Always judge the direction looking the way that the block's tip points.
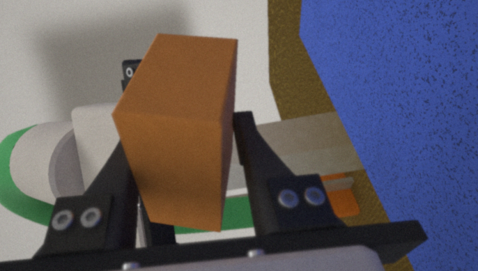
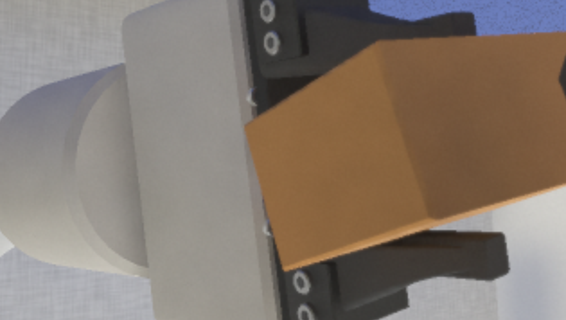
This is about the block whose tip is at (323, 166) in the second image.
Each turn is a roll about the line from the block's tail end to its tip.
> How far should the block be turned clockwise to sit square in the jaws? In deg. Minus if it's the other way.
-14.8
